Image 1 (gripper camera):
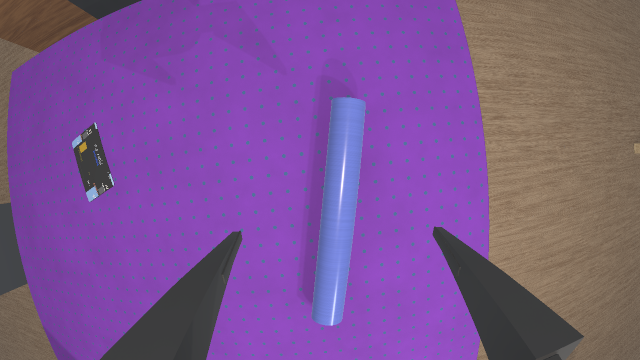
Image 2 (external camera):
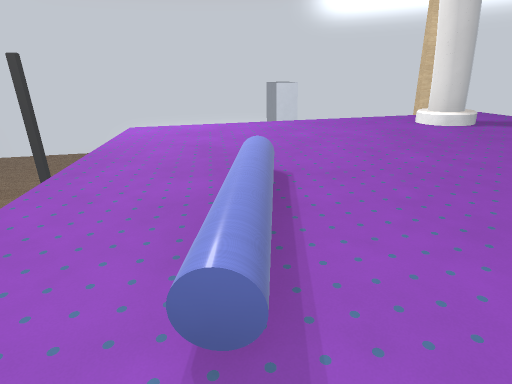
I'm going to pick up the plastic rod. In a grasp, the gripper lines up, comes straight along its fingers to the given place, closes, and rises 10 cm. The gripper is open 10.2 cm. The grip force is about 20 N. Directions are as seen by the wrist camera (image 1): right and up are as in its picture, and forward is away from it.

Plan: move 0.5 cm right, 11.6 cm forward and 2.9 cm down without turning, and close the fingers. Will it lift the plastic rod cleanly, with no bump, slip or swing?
Yes.

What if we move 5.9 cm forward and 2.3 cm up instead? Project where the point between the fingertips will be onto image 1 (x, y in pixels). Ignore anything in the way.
(334, 187)

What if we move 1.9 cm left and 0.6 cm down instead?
(303, 245)

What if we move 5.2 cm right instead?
(435, 231)

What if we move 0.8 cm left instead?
(324, 234)

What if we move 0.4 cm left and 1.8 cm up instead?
(330, 199)

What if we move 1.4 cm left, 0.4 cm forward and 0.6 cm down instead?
(312, 244)

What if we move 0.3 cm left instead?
(334, 234)

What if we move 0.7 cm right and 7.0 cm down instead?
(350, 350)
